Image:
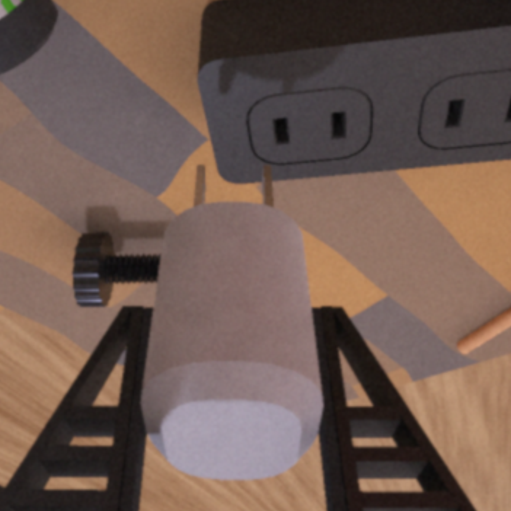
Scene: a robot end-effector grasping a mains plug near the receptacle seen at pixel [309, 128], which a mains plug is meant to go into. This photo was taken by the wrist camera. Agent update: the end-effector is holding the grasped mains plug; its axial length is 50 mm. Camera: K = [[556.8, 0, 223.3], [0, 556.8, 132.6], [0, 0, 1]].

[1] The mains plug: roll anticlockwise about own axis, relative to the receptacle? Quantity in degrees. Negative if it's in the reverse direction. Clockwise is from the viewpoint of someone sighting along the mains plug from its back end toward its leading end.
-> -8
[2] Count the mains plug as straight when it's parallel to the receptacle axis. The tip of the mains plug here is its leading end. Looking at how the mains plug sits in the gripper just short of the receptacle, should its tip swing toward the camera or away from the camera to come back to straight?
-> Its tip should swing 6° toward the camera.
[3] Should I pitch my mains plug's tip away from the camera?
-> No.
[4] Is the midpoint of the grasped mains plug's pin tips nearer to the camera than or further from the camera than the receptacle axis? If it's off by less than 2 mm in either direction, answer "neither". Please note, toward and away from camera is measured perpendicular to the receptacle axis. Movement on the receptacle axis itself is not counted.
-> Nearer
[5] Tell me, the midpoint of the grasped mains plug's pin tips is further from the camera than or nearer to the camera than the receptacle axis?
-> Nearer
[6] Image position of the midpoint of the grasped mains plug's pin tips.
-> (233, 175)
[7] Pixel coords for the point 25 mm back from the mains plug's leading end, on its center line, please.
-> (232, 279)
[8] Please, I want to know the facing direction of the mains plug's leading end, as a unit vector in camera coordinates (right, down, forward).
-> [0.02, -0.61, 0.80]
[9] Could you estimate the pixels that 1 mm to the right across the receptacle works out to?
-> 4.5
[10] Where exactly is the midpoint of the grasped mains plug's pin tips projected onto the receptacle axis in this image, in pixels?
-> (318, 187)
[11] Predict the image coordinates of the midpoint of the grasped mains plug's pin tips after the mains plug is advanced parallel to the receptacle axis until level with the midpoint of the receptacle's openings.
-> (233, 116)
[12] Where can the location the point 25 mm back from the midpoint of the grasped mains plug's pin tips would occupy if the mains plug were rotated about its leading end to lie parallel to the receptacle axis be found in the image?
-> (234, 289)
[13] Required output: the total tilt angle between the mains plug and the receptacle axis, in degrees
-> 6
